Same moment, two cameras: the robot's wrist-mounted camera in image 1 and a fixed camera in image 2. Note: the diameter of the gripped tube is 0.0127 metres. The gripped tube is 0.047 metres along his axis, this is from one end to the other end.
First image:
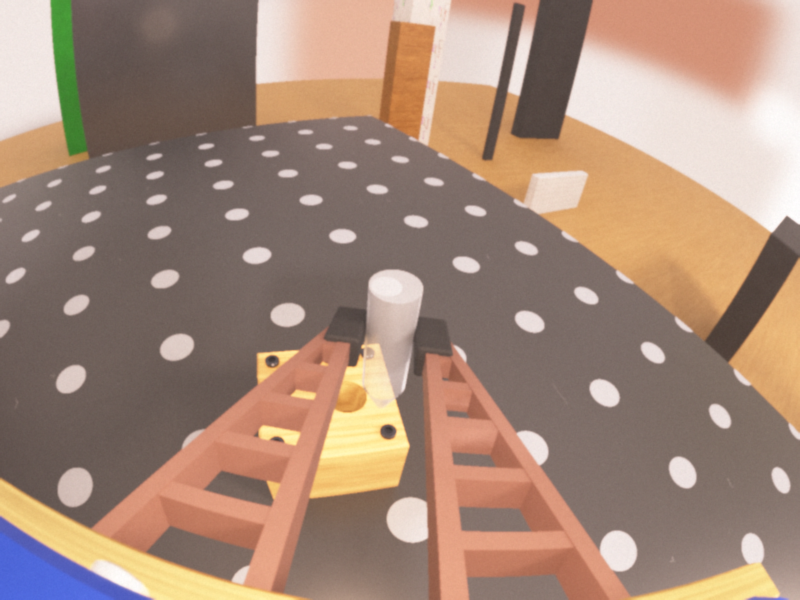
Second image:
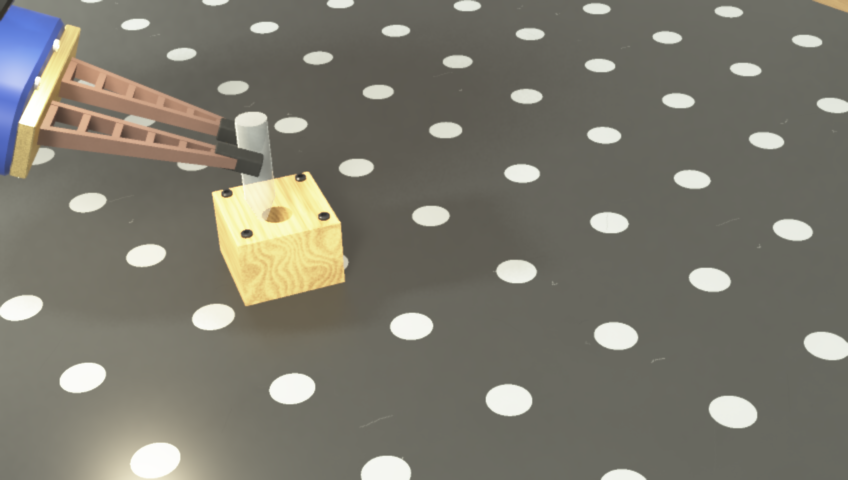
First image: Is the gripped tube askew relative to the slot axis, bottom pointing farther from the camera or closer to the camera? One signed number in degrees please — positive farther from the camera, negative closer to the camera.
0

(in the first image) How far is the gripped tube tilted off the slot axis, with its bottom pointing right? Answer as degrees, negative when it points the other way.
1

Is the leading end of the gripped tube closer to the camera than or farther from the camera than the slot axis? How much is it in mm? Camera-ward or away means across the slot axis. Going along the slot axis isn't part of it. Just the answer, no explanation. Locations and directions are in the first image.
Closer, 5.6 mm

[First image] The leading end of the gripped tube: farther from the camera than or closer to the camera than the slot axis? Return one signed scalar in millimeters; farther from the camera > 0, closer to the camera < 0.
-5.6
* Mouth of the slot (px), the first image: (347, 396)
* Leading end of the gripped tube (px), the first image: (380, 404)
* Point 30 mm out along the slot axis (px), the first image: (349, 332)
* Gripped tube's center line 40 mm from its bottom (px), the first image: (393, 309)
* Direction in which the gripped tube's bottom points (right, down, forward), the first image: [-0.11, 0.76, 0.64]
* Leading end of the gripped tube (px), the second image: (262, 219)
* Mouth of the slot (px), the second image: (276, 214)
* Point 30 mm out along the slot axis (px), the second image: (270, 154)
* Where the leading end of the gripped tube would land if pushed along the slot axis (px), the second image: (264, 229)
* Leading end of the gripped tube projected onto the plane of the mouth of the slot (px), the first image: (379, 413)

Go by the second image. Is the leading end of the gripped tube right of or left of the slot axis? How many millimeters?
Left, 6.2 mm

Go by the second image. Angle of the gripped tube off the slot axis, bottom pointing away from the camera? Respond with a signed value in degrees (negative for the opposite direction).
-1

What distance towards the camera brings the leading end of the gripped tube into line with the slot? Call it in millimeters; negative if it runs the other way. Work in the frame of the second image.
-10.8

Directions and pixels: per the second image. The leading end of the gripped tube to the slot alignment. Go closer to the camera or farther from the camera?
Farther
